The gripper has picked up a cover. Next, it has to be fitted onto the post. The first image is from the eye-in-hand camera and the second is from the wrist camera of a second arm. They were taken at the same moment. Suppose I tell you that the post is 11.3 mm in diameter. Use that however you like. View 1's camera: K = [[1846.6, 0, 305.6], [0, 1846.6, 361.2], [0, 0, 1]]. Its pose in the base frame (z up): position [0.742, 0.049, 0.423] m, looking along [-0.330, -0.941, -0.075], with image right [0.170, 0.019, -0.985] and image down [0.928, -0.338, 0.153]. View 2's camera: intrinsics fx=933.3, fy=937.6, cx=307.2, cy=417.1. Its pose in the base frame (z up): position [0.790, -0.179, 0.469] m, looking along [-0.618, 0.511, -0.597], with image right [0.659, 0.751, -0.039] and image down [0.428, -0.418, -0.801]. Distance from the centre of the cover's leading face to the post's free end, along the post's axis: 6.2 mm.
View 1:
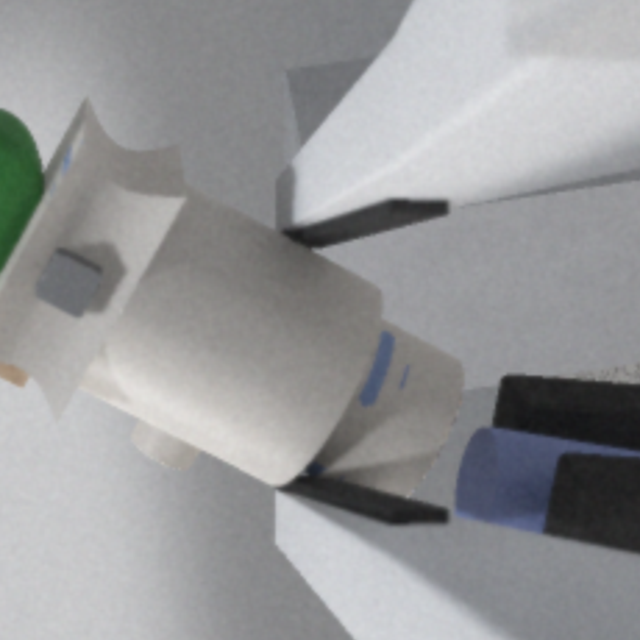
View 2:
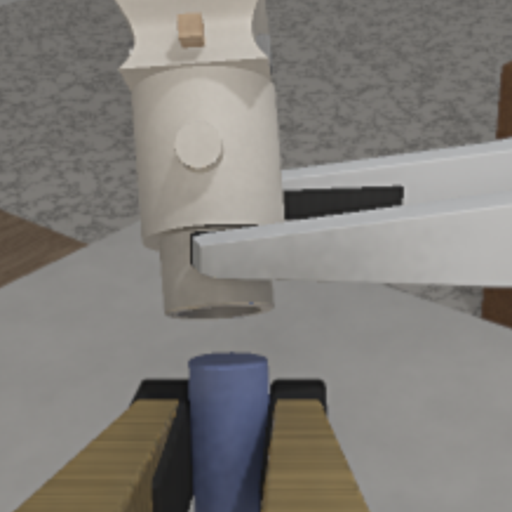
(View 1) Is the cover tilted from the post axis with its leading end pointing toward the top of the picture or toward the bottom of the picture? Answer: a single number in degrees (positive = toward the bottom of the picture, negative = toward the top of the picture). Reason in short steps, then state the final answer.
Leading end at [419, 434]
30 mm back along its center line: [133, 285]
If it were straight, that would be at [100, 382]
The difference has a component of 100.6 px toward the top of the picture
At about 11.26 px/mm, that's 100.6 / 11.26 = 8.9 mm
Its tail end leans asin(8.9 / 30) = 17° that way, so its leading end points toward the bottom of the picture
Answer: 17
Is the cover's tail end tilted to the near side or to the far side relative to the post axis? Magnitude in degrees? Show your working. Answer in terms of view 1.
If it were straight, the cover would be seen about 73° from end-on
It's seen about 72° from end-on
Its tail end leans 73 - 72 = 1° to the near side, so its leading end points to the far side
Answer: 1 degree to the near side
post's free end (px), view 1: [475, 486]
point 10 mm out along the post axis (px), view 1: [373, 469]
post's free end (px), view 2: [228, 360]
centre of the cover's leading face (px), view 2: [219, 312]
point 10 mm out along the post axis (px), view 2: [226, 289]
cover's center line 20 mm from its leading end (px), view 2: [209, 173]
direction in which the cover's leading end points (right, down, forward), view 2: [0.07, 1.00, -0.01]
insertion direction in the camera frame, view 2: [0.00, 0.96, 0.28]
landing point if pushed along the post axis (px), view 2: [220, 355]
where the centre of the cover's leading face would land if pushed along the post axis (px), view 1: [482, 445]
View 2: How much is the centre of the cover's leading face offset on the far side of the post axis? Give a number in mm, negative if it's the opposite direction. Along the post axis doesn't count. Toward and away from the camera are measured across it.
3.7
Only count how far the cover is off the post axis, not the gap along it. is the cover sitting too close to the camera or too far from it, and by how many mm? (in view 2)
too far from the camera, 3.7 mm
